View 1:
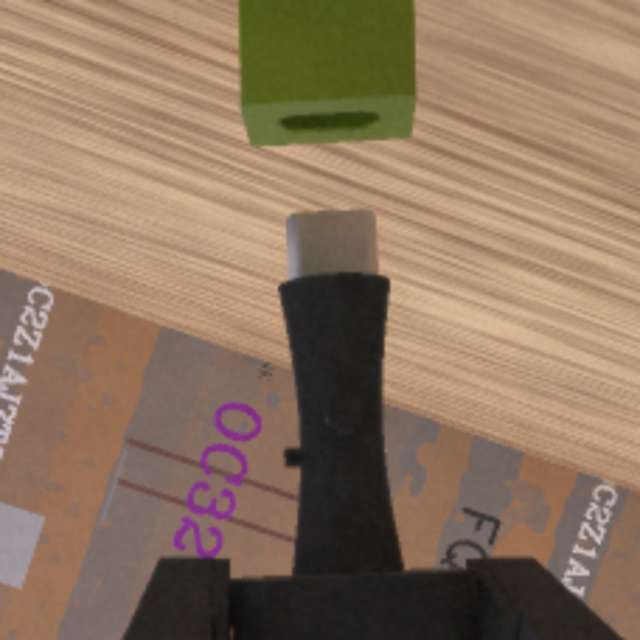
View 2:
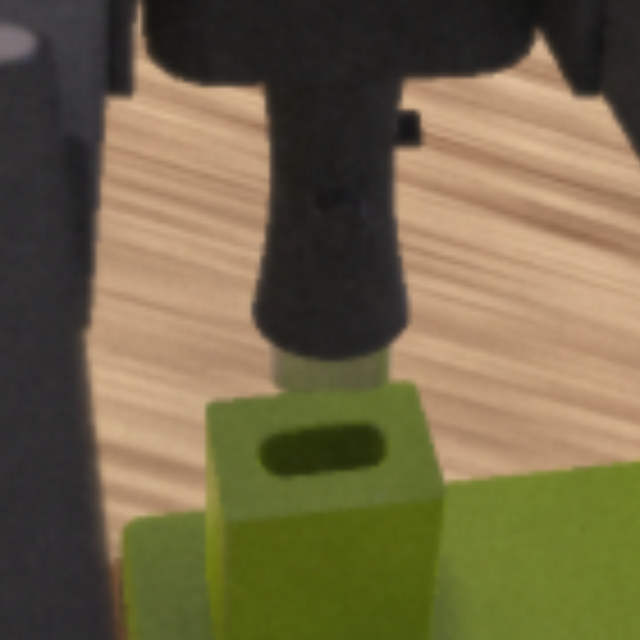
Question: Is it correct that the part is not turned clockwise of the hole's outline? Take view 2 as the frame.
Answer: No
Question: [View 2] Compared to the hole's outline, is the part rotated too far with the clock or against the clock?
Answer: with
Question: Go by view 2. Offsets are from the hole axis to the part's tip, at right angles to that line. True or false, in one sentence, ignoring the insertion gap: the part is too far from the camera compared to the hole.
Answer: False, it is not too far from the camera.
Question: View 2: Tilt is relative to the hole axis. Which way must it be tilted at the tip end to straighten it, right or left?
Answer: left
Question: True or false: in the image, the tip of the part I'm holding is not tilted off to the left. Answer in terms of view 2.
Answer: True
